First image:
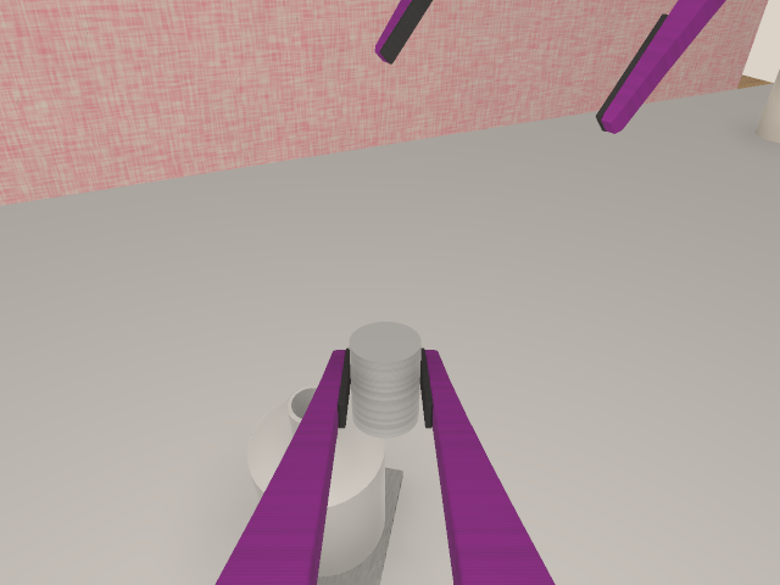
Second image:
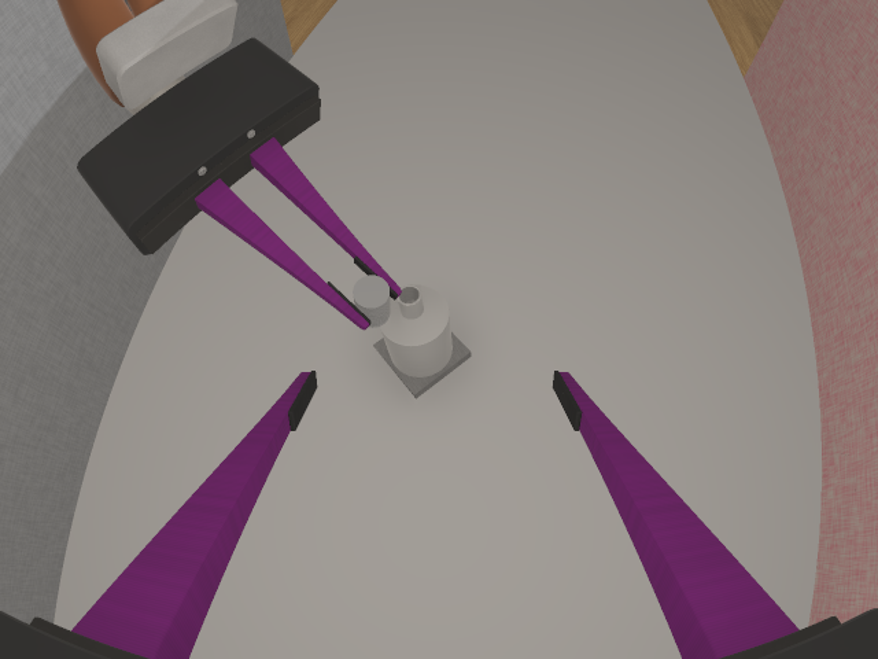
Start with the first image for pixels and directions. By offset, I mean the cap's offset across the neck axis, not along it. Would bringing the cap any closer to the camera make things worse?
Yes
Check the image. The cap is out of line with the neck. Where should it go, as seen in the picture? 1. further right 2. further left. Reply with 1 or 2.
2
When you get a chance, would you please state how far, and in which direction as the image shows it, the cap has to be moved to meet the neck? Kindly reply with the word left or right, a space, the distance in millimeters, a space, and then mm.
left 20.2 mm
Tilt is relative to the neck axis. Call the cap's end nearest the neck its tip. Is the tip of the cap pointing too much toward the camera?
Yes
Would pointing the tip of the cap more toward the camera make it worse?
Yes
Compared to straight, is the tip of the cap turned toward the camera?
Yes
